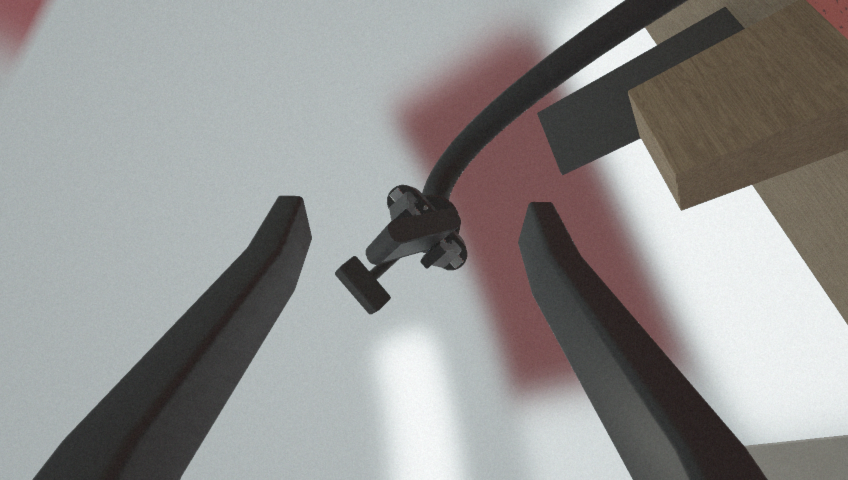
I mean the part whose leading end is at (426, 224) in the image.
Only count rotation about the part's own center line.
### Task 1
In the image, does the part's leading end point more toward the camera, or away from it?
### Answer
Toward

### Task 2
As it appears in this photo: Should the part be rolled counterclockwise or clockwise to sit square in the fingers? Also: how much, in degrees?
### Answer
24° counterclockwise

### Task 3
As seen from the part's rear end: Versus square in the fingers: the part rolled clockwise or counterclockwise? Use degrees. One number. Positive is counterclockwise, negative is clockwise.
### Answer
24
